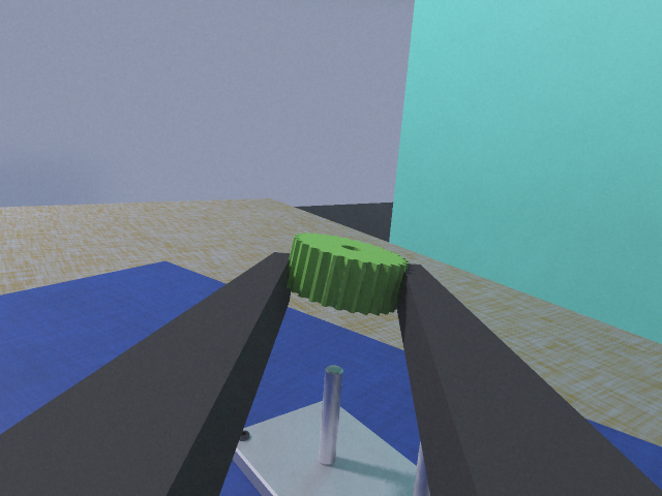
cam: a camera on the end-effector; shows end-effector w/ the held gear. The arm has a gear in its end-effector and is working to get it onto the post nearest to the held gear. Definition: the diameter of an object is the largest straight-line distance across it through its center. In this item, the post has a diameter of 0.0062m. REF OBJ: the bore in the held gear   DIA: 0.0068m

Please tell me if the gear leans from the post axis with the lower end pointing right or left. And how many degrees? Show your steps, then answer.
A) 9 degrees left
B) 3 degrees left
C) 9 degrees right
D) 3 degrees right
Lower end at (340, 293)
10 mm back along its center line: (347, 264)
If it were straight, that would be at (343, 264)
The difference has a component of 4.6 px right
At about 3.13 px/mm, that's 4.6 / 3.13 = 1.5 mm
Its top leans asin(1.5 / 10) = 9° that way, so its lower end points left
Final answer: A

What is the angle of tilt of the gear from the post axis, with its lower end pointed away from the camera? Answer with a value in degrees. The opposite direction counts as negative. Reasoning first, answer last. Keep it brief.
Lower end at (340, 293)
10 mm back along its center line: (347, 264)
If it were straight, that would be at (343, 264)
The difference has a component of 0.7 px away from the camera
At about 0.89 px/mm, that's 0.7 / 0.89 = 0.8 mm
Its top leans asin(0.8 / 10) = 5° that way, so its lower end points toward the camera
Final answer: -5

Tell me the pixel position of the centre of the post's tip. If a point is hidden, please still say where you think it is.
(334, 368)

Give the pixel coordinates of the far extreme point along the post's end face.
(334, 365)

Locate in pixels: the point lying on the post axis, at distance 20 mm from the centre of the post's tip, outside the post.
(338, 314)

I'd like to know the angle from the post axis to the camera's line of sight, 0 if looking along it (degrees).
62 degrees

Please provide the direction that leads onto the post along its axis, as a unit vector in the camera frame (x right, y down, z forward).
[-0.07, 0.96, 0.25]

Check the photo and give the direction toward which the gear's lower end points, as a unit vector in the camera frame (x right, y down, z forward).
[-0.22, 0.96, 0.18]

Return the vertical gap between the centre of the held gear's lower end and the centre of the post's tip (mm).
27.3 mm

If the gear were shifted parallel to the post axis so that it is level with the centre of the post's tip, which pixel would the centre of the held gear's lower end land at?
(334, 369)

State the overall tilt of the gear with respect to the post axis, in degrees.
10 degrees
